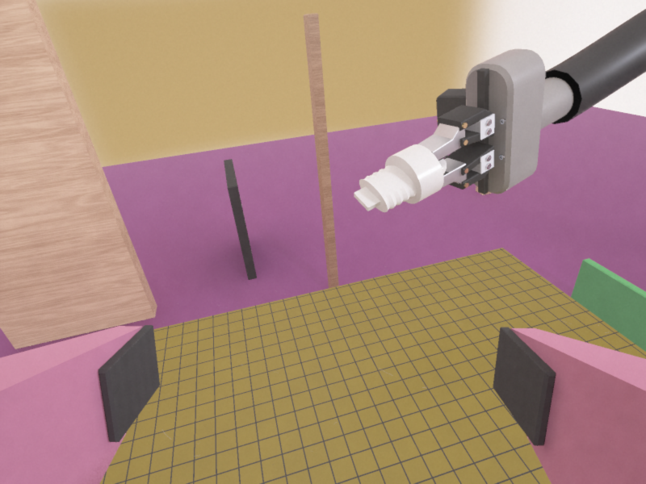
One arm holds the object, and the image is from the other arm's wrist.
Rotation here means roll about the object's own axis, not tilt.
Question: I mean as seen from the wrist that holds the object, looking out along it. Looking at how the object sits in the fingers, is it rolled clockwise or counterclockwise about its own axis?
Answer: Counterclockwise

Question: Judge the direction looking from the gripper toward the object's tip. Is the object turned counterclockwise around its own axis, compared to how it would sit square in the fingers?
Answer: Yes

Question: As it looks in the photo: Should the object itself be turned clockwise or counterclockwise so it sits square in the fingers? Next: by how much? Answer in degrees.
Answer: 22 degrees counterclockwise

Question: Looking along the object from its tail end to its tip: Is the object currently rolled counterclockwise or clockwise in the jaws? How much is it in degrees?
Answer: 22 degrees counterclockwise
